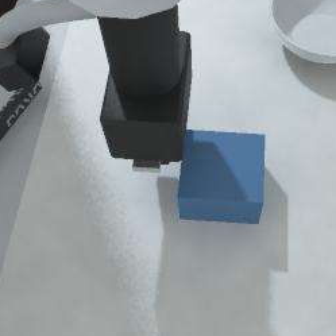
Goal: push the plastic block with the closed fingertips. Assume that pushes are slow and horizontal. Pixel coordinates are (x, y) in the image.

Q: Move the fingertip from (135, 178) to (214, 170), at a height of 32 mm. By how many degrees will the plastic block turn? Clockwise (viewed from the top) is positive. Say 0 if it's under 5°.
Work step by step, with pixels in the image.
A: In the image, it goes mostly right.
The center of mass is at (222, 177). Projected to the push's height, it's at (222, 170).
The push's line passes through the center of mass.
Pushing right, through the center of mass, slides it with almost no turn.
Answer: 0
